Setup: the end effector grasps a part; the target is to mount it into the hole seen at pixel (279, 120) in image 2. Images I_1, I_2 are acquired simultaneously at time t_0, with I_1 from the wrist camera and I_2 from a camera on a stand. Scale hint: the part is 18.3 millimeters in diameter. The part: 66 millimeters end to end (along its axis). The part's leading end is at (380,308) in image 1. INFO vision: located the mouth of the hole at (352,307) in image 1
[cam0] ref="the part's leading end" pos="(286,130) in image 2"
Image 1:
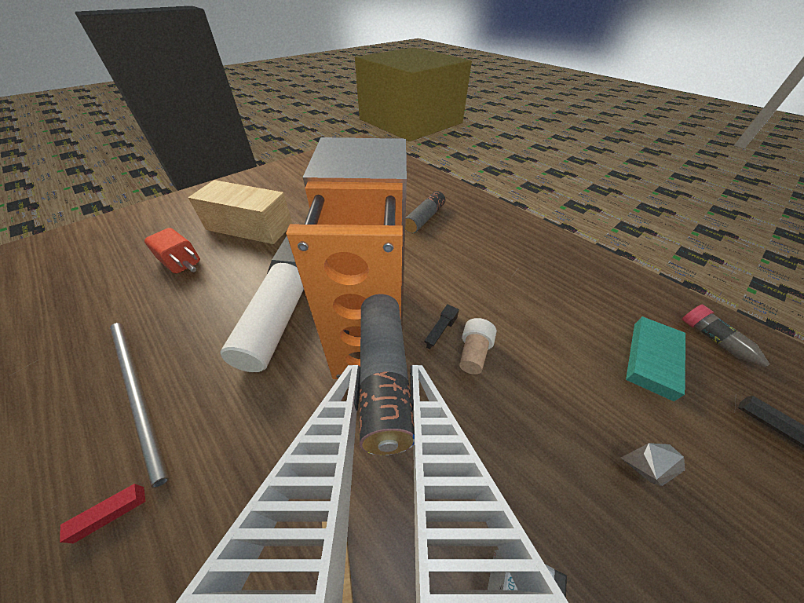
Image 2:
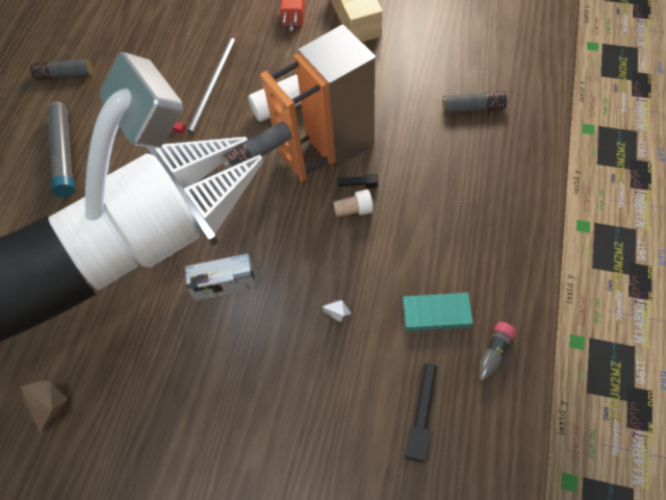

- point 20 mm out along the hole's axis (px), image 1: (347,341)
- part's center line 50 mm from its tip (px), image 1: (385,401)
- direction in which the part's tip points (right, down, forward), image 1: [-0.09, -0.65, 0.75]
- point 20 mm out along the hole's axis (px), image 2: (261,131)
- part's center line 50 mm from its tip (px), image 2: (240,156)
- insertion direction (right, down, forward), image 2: [0.82, -0.53, 0.22]
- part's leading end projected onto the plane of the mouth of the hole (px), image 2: (287,129)
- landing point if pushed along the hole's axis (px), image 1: (380,306)

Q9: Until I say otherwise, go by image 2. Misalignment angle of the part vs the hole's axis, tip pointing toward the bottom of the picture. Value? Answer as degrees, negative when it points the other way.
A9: 0

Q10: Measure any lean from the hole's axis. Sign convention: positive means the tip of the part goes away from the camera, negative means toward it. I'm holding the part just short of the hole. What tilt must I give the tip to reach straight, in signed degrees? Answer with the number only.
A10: -9

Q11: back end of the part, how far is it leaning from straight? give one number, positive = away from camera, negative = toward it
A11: -9°

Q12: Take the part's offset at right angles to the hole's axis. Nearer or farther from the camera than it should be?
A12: nearer

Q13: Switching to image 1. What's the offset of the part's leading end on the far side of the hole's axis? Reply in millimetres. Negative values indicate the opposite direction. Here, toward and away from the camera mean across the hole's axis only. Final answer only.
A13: -2.9

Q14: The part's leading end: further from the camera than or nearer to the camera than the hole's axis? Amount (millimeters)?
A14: nearer, 2.9 mm
